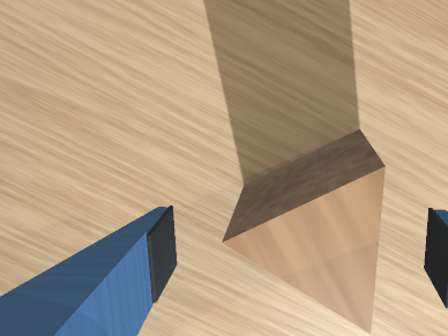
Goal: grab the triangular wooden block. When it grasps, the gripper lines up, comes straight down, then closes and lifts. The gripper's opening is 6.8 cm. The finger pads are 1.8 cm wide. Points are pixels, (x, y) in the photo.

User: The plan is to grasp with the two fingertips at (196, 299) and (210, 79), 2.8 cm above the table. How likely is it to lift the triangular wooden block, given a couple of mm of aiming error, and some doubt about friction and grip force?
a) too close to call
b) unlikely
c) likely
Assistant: a
